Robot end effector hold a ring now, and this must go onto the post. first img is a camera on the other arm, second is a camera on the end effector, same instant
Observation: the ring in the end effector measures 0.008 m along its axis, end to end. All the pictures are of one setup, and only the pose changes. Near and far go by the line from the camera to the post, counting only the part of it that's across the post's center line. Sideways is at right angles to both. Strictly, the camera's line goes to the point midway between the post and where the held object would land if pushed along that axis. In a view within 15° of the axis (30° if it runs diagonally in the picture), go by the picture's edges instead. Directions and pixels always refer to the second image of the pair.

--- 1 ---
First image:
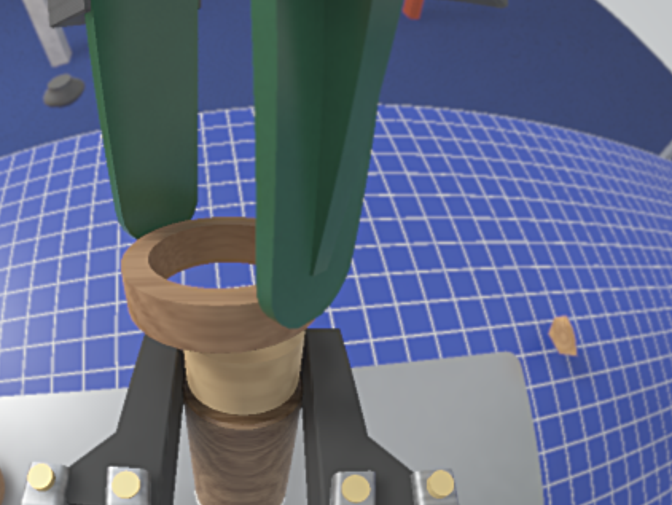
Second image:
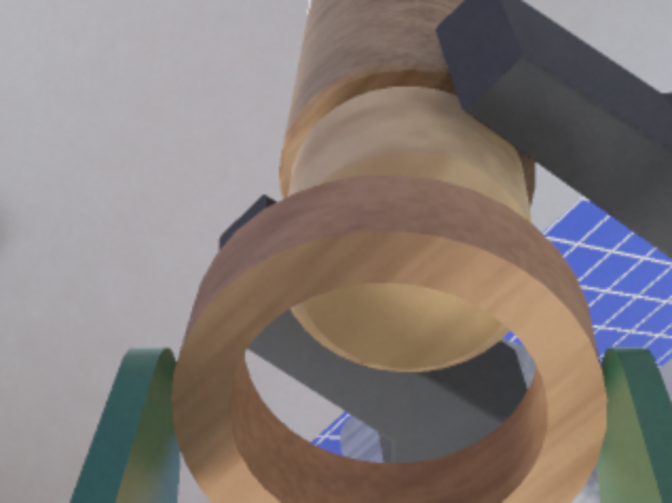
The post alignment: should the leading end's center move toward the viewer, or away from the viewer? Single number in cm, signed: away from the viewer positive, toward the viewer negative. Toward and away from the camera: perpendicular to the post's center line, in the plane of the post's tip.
-0.3
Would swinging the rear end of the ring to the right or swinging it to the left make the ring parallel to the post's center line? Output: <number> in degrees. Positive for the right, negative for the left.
1
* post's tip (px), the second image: [407, 280]
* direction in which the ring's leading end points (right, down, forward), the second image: [0.03, -0.37, 0.93]

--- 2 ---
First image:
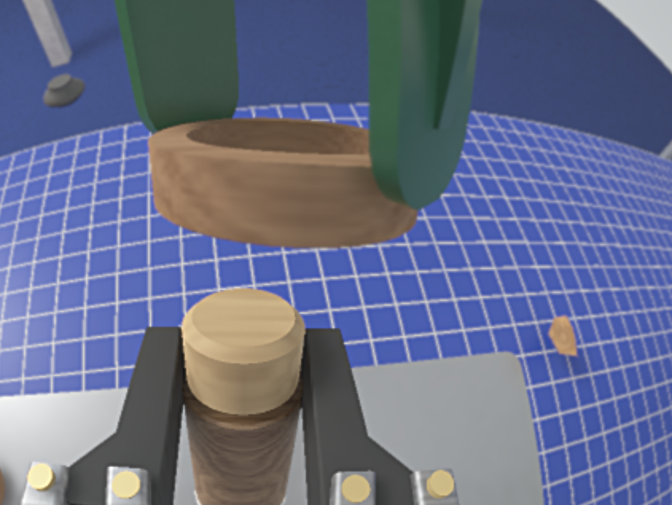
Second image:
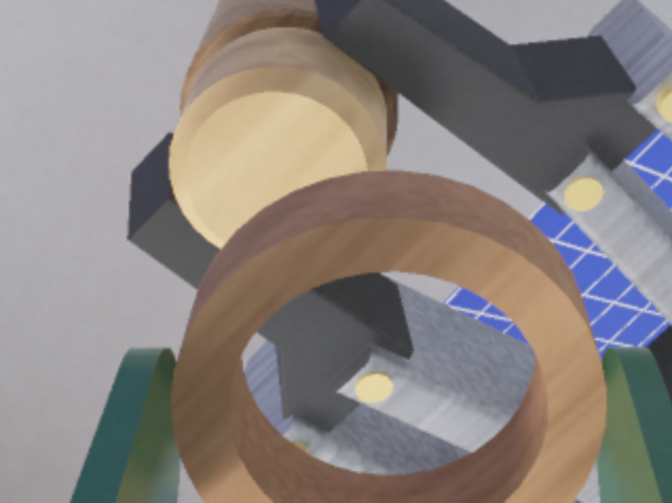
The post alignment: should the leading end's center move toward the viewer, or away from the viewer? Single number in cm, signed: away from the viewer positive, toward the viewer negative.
-0.2
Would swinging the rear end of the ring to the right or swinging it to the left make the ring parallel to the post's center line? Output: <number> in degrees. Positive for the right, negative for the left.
0
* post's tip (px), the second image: [276, 176]
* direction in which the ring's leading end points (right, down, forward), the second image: [0.00, -0.30, 0.95]

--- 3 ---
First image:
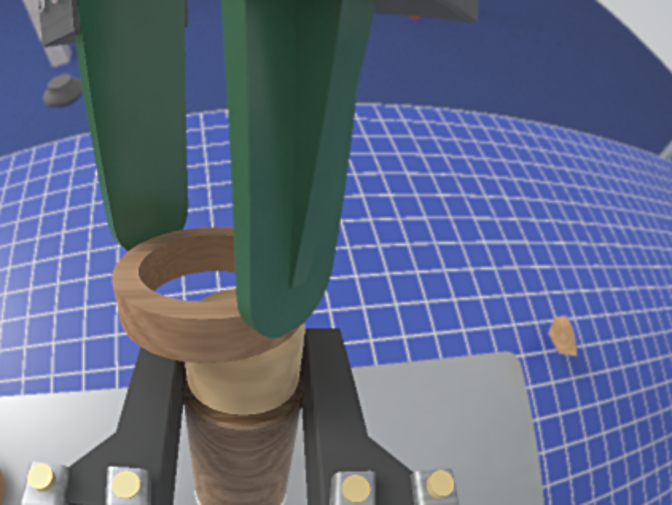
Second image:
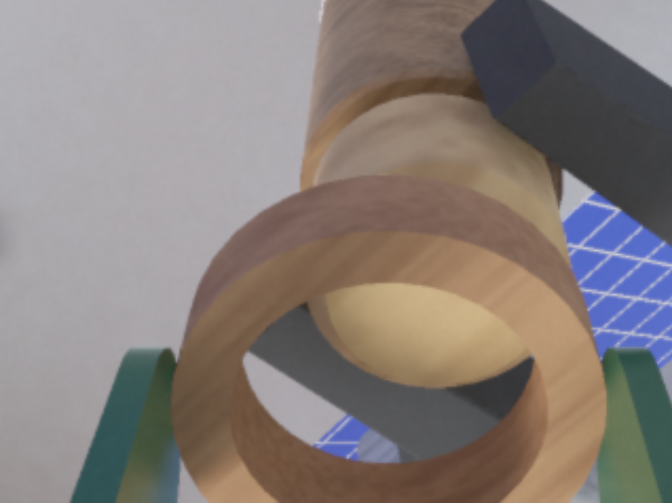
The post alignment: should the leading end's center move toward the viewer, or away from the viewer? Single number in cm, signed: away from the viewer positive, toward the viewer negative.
-0.4
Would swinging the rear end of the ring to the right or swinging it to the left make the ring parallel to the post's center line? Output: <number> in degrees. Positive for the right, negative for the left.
0
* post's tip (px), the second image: [438, 293]
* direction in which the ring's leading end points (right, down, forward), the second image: [0.00, -0.37, 0.93]

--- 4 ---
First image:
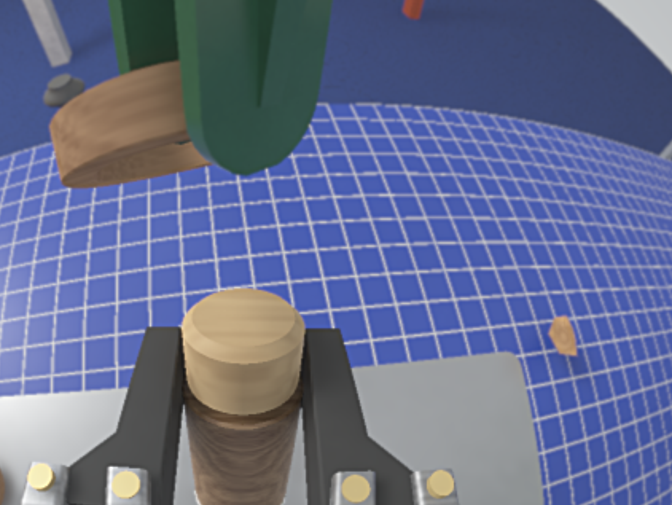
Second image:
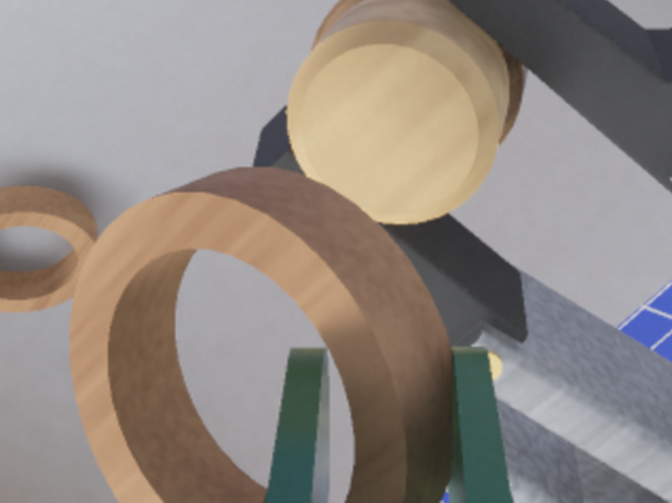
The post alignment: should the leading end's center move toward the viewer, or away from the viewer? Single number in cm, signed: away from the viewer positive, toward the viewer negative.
-1.0
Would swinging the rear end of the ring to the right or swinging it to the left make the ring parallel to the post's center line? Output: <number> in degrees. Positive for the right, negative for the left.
22
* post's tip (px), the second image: [388, 131]
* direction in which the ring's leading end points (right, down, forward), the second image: [0.53, -0.13, 0.83]
